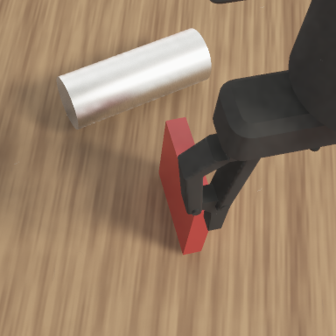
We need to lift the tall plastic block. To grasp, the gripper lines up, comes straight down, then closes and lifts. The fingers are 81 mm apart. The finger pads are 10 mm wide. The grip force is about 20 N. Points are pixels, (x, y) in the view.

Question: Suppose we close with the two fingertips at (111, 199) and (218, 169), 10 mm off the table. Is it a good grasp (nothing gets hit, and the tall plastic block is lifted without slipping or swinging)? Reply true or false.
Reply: true
